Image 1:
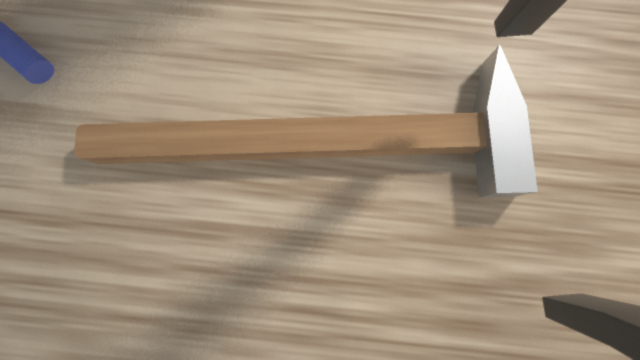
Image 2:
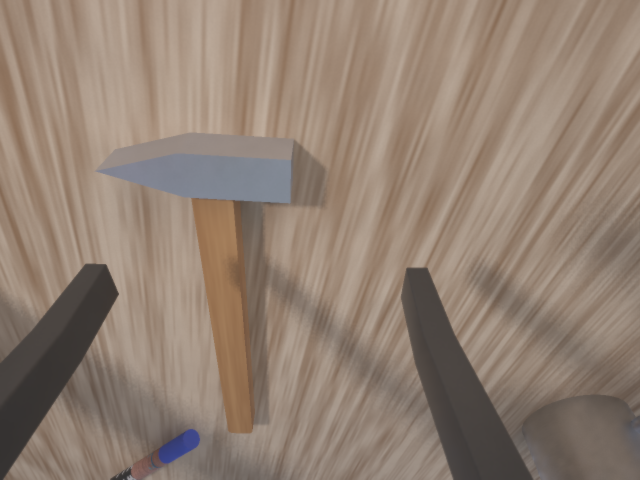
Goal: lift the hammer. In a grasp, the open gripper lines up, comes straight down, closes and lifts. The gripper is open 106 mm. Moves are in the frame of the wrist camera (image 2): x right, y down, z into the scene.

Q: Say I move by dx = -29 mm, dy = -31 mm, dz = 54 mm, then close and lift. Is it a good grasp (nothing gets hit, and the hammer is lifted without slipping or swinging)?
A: Yes.
